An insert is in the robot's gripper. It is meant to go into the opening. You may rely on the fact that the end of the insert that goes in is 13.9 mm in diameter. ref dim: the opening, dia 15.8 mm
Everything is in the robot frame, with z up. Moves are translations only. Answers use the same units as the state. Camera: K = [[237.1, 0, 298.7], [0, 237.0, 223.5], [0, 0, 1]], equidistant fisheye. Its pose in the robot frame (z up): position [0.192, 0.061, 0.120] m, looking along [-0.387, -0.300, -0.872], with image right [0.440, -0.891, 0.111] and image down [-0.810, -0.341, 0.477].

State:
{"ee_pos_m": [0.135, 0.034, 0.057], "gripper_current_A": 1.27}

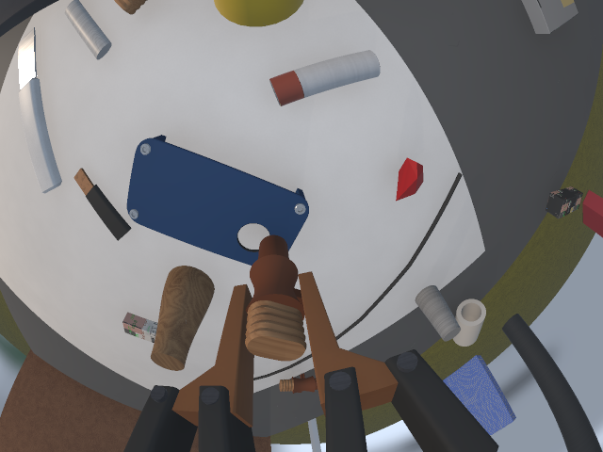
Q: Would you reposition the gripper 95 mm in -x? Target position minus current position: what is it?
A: [-0.095, 0.000, 0.000]
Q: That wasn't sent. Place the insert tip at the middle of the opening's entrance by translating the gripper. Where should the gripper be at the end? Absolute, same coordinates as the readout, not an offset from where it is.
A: [0.136, 0.045, 0.056]
